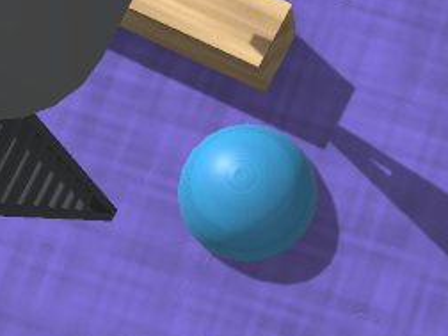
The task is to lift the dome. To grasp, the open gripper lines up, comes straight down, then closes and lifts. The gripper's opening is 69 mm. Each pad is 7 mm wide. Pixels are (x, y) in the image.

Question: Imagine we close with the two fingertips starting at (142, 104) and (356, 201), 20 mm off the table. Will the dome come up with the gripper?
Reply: No.
